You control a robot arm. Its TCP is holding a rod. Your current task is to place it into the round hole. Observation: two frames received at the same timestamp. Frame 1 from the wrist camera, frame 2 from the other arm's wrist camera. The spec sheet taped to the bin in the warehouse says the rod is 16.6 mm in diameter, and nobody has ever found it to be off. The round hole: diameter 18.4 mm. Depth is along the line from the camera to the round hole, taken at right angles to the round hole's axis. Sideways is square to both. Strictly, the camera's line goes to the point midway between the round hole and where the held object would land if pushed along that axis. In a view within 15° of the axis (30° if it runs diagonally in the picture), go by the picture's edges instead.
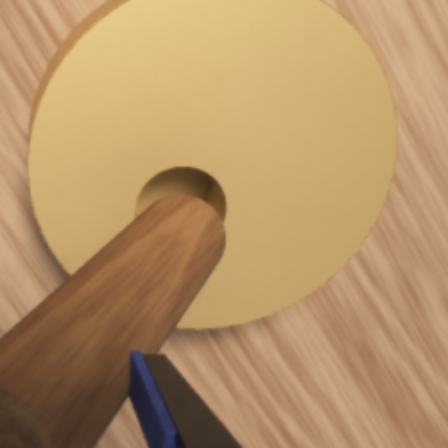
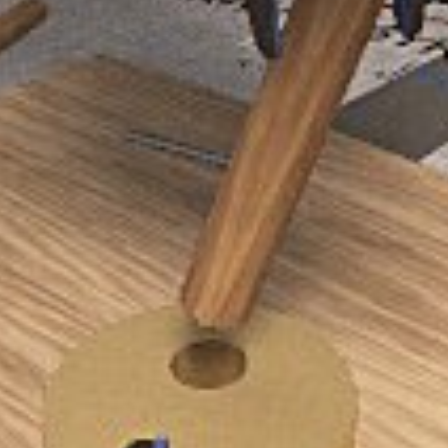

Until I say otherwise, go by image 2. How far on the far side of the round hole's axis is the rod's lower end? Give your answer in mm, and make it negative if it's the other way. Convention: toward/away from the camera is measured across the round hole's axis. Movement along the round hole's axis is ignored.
1.1
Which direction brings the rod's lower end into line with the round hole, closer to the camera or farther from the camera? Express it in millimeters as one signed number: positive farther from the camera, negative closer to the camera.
-1.1
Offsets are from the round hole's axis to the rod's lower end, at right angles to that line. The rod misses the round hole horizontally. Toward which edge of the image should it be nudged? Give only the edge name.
left
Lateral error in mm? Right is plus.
1.8 mm
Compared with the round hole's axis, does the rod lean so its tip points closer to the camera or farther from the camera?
closer
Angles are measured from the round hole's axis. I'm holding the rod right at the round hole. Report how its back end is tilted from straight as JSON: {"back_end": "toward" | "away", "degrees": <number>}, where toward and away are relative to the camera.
{"back_end": "away", "degrees": 2}
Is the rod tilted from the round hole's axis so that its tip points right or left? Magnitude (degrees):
22° left
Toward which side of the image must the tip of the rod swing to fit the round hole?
Right
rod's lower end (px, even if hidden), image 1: (181, 236)
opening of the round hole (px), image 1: (180, 210)
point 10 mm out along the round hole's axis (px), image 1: (188, 225)
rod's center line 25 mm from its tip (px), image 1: (146, 276)
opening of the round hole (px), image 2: (208, 364)
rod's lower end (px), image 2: (212, 310)
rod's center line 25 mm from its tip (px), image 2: (249, 217)
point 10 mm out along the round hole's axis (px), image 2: (206, 330)
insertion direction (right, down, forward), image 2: [-0.01, 0.78, 0.62]
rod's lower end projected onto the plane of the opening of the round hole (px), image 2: (216, 360)
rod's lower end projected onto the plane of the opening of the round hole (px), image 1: (170, 214)
